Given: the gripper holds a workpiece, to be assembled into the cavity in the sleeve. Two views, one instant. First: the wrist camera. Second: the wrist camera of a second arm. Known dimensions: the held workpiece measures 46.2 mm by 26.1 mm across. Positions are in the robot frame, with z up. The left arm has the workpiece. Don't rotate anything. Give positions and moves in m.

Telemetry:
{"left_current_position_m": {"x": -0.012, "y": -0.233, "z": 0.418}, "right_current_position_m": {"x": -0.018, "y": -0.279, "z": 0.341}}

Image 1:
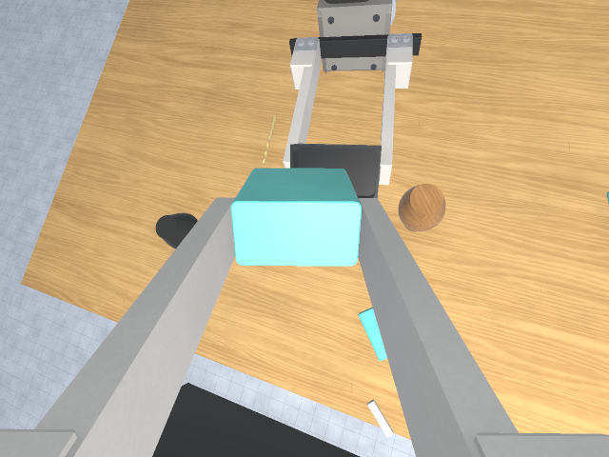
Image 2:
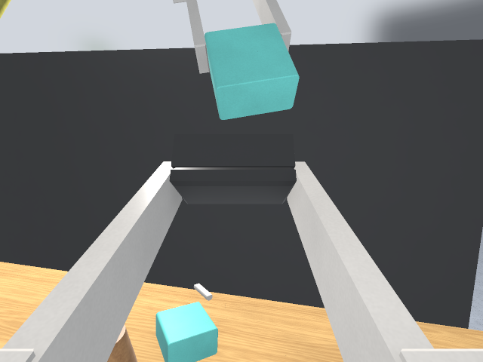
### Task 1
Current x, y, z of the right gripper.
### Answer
{"x": -0.018, "y": -0.279, "z": 0.341}
